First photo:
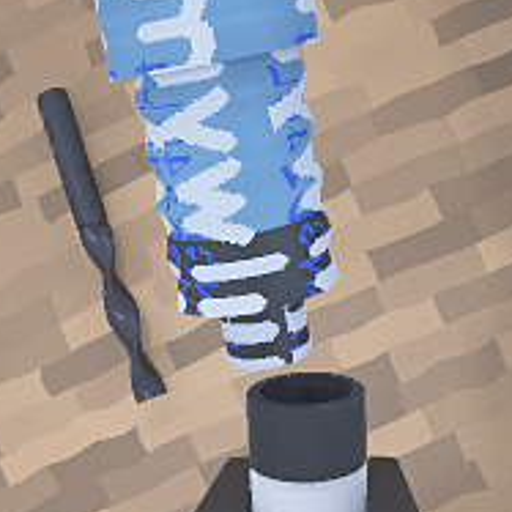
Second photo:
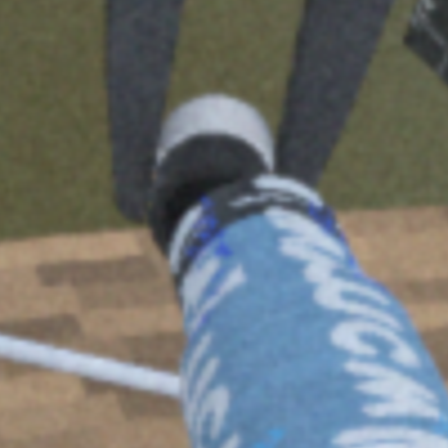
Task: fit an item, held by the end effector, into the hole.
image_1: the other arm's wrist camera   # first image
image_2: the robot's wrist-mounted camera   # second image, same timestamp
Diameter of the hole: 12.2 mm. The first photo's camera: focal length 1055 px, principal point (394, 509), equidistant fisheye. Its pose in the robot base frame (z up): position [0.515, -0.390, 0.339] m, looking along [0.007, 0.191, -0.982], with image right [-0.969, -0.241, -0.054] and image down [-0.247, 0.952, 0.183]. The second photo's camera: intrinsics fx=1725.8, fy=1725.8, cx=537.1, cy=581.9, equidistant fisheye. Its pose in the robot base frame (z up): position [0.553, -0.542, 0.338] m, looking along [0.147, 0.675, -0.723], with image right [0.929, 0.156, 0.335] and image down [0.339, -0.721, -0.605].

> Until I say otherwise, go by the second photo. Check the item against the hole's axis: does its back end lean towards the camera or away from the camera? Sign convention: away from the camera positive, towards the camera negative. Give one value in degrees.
-2
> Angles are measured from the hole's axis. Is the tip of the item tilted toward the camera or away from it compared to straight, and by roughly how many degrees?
Away from the camera, 2°
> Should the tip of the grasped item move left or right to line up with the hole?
Left
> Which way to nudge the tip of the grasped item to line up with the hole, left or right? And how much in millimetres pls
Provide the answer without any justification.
Left, 4.4 mm
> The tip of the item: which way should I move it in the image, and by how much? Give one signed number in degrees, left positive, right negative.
-8°
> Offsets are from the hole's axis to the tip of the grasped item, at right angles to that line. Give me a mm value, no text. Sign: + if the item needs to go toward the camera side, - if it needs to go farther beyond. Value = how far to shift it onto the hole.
-1.4
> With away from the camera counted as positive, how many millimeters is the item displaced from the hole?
-1.4 mm
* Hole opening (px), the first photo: (305, 389)
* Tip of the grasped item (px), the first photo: (270, 355)
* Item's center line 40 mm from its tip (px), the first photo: (212, 42)
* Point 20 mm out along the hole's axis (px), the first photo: (301, 238)
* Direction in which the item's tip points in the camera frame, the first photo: [0.14, 0.87, 0.48]
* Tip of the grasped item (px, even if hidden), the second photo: (246, 228)
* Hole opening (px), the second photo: (211, 220)
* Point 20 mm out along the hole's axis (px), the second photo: (207, 295)
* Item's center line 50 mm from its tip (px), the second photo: (322, 432)
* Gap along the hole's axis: 5.3 mm
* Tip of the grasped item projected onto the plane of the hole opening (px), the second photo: (247, 210)
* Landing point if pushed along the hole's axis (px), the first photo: (272, 394)
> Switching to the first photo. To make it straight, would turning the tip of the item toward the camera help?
Yes
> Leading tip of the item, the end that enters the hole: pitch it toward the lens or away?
Toward the lens
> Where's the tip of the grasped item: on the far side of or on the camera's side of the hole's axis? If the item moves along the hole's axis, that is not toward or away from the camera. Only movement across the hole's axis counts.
Camera's side
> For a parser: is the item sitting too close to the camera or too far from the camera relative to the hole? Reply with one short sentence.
It is too close to the camera.
